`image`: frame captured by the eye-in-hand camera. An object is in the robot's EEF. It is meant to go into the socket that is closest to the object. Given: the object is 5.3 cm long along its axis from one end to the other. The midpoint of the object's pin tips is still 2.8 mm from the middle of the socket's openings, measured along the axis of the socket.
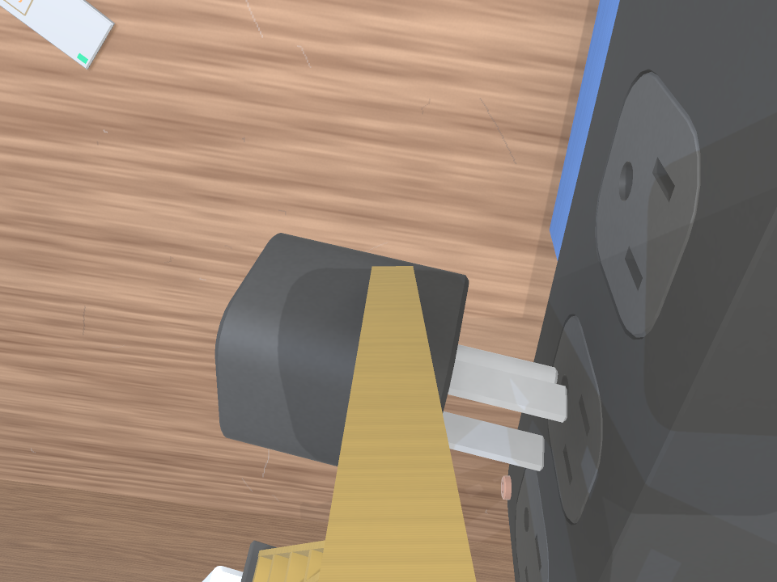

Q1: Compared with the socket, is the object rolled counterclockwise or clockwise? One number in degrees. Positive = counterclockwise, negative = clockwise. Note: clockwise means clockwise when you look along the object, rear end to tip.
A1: 0

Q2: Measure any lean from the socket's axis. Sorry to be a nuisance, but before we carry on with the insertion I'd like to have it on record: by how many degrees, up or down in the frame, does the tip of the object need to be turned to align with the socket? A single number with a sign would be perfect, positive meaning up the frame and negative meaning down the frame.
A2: +10°
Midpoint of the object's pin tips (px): [554, 406]
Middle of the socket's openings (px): [570, 416]
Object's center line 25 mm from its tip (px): [409, 371]
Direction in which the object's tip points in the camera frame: [0.97, 0.23, -0.08]
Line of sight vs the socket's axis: 75°
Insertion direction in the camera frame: [1.00, 0.05, -0.03]
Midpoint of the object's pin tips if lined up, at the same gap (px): [553, 415]
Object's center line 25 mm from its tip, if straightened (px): [405, 397]
